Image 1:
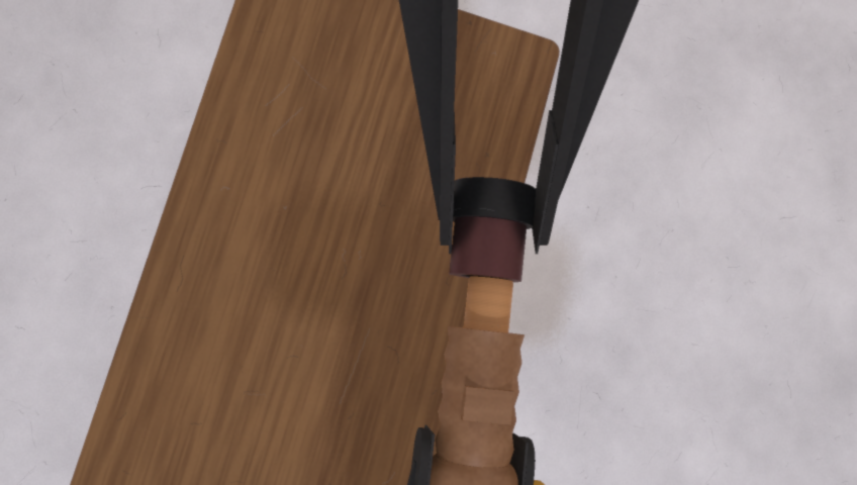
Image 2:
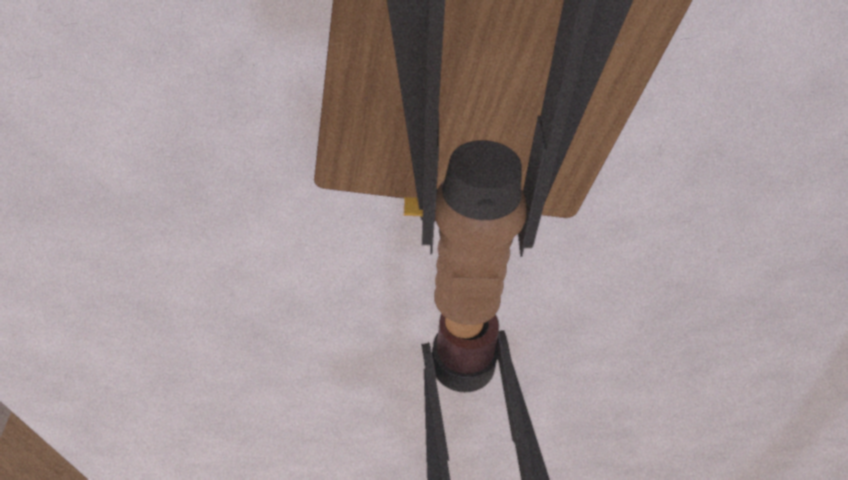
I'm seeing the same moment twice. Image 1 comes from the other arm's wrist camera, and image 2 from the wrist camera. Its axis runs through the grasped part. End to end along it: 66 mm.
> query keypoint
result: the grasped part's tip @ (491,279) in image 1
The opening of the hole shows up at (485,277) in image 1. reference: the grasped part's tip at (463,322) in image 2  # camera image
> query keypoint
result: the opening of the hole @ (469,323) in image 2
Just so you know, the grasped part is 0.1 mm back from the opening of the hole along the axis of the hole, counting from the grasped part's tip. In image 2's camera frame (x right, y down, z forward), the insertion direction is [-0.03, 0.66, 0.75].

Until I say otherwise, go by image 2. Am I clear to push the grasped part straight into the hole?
No. Move the grasped part 2 mm right. Then slide it straight in.
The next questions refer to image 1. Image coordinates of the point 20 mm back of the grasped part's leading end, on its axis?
(483,357)
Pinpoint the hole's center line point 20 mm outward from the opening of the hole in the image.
(476,355)
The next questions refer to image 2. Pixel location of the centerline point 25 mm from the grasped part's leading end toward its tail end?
(470,272)
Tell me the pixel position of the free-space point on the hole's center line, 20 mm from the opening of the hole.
(475,283)
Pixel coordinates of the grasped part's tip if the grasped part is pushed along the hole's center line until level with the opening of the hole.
(463,323)
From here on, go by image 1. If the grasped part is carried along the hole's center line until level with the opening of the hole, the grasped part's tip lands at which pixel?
(491,278)
